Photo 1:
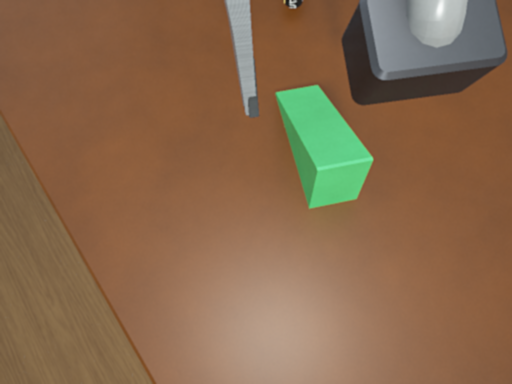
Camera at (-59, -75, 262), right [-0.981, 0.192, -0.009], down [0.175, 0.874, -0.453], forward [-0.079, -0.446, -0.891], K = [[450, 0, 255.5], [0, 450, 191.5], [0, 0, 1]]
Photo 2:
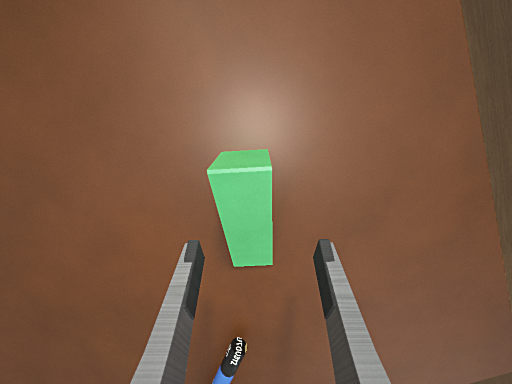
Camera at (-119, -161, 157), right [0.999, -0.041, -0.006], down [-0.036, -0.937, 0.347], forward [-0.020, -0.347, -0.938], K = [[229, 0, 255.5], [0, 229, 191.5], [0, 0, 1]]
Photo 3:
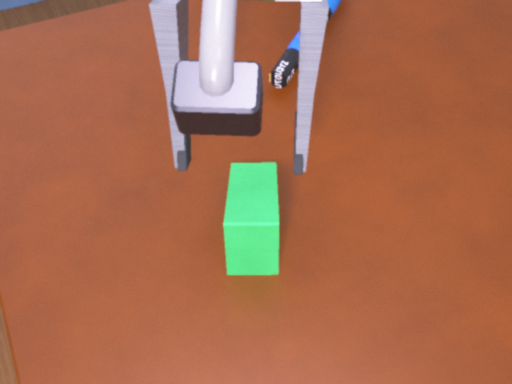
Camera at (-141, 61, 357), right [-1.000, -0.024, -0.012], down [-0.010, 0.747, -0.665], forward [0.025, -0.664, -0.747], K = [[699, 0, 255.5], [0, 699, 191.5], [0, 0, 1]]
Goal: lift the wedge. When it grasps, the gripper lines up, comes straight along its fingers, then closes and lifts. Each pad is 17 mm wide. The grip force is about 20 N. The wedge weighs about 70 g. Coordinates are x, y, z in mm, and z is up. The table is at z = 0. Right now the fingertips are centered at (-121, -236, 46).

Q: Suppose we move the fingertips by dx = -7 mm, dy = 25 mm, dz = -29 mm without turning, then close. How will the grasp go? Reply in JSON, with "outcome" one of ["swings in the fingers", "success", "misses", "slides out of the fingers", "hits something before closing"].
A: {"outcome": "success"}

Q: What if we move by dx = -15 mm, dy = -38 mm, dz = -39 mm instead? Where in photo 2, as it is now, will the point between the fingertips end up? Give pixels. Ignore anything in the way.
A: (240, 261)

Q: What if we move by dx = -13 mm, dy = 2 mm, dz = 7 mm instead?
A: (234, 254)

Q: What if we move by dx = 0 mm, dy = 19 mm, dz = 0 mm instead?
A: (257, 219)

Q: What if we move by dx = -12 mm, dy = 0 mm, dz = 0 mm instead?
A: (237, 249)

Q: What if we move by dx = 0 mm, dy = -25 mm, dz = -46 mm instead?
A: (259, 241)

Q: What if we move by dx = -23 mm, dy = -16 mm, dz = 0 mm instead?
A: (220, 273)
